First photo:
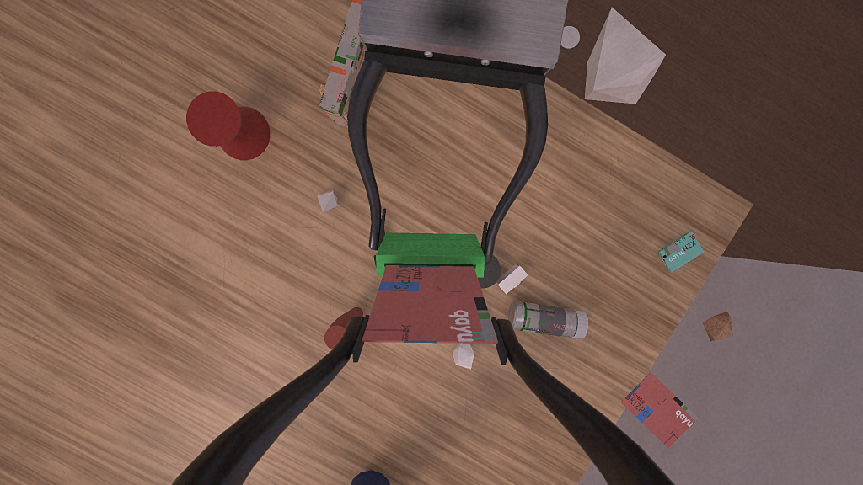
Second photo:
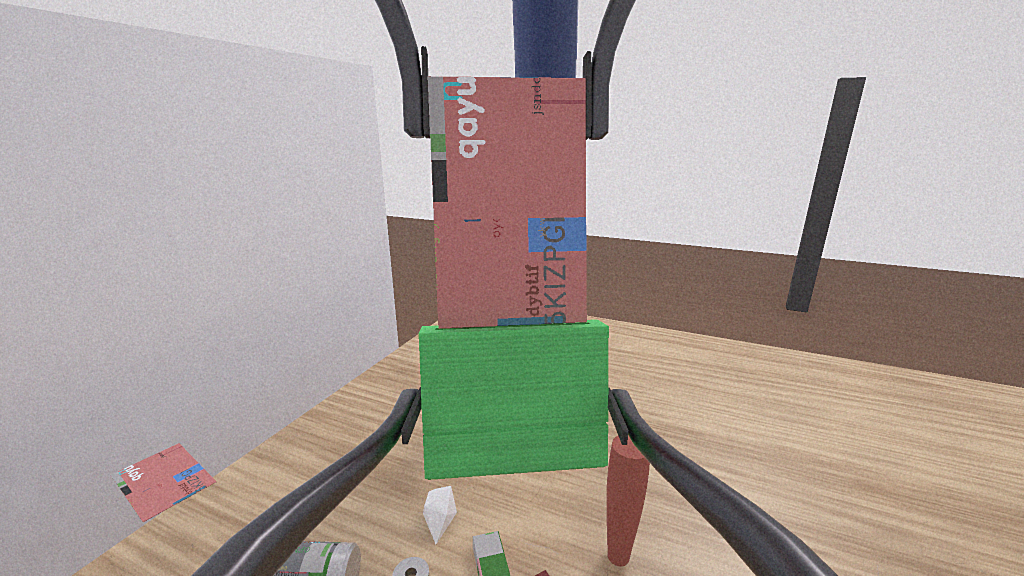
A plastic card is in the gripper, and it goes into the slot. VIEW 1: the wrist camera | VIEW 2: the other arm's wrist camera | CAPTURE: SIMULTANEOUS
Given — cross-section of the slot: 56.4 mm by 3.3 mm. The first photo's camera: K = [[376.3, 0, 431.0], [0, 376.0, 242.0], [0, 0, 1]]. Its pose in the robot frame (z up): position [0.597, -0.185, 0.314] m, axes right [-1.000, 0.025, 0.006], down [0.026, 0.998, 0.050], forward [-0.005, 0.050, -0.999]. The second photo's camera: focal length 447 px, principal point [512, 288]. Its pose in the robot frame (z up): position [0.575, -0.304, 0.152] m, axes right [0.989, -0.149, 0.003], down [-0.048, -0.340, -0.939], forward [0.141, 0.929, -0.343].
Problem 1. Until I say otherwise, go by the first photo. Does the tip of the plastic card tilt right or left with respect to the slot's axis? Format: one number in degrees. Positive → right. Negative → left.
0
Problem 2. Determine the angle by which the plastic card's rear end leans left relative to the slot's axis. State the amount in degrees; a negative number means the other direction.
0
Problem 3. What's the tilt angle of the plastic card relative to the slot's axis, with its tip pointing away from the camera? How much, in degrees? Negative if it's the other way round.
0
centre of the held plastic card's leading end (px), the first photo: [430, 266]
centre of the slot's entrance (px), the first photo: [430, 266]
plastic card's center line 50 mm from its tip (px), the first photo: [430, 302]
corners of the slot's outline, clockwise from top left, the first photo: [384, 263], [476, 264], [475, 269], [384, 267]
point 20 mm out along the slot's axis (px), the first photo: [430, 278]
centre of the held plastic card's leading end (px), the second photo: [513, 325]
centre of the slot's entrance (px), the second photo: [513, 326]
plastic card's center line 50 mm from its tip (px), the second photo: [510, 184]
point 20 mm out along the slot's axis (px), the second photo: [512, 271]
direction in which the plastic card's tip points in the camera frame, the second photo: [0.02, 0.99, 0.11]
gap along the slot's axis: 0.3 mm
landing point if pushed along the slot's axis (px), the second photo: [513, 326]
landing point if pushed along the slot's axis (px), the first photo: [430, 266]
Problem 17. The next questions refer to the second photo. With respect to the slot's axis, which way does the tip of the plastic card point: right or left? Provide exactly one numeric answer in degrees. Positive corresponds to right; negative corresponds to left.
0
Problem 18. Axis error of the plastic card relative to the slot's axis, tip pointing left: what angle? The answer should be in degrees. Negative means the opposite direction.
0
